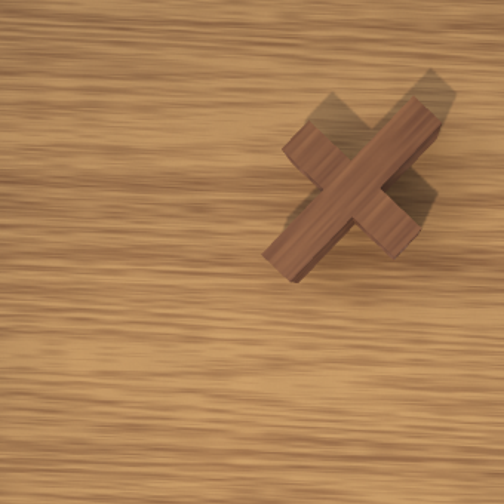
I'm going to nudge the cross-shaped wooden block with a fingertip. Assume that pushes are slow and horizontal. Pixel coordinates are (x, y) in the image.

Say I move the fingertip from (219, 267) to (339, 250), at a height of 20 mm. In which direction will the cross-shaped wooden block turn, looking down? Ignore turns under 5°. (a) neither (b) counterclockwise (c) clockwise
b
